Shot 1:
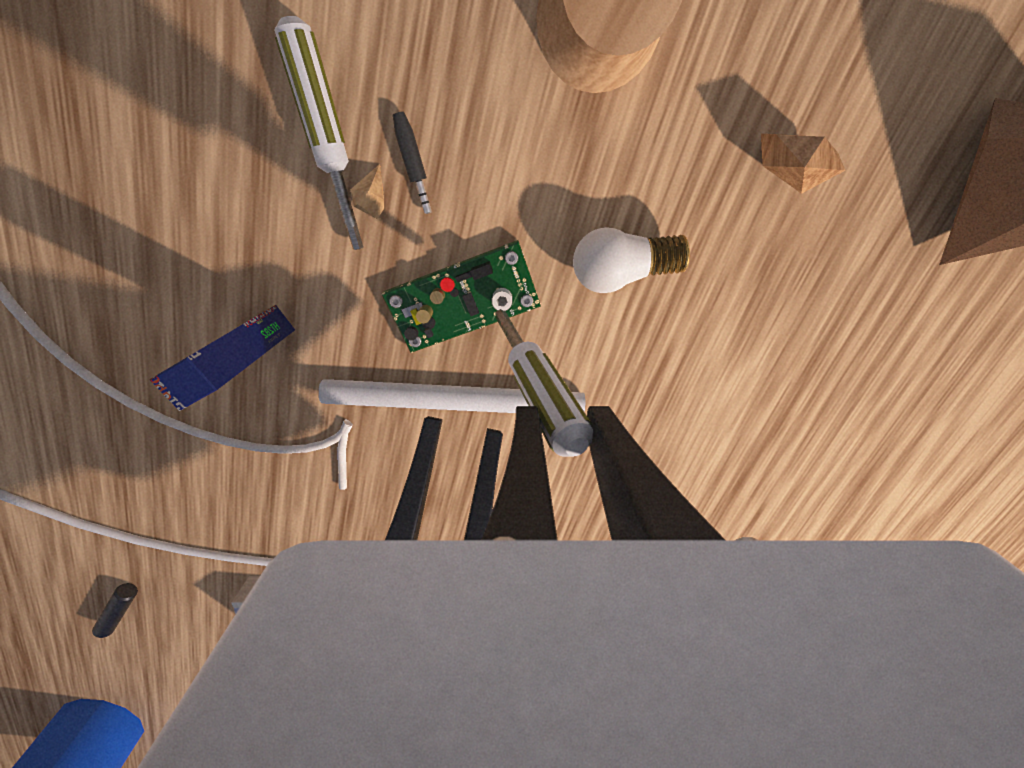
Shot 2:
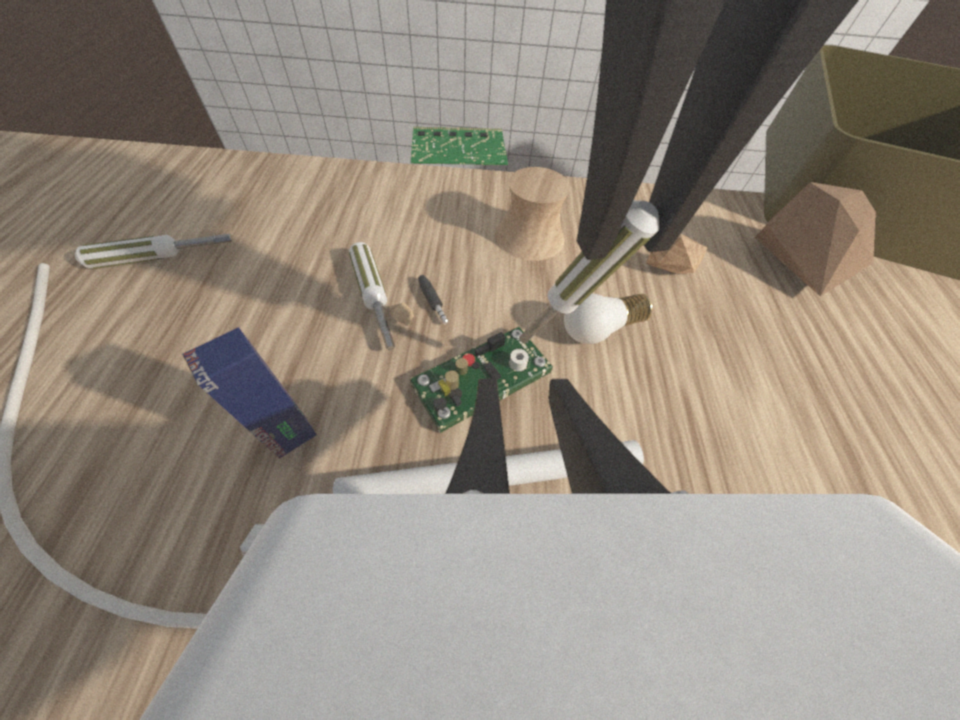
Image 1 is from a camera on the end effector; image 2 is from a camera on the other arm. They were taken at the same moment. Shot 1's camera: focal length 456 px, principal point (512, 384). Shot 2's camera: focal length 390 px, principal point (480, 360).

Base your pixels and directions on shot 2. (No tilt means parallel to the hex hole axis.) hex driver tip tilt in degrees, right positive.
-19
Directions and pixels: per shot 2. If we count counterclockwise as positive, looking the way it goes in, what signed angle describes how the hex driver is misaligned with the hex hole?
-20°
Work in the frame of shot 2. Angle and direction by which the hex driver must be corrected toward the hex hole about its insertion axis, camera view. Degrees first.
20° counterclockwise
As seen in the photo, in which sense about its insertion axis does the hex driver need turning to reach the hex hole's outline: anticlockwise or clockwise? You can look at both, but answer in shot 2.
anticlockwise
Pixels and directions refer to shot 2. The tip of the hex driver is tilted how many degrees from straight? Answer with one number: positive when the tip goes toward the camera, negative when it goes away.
-3°
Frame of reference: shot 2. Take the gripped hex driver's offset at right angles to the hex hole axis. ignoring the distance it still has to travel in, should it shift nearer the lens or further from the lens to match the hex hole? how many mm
further from the lens, 1.4 mm
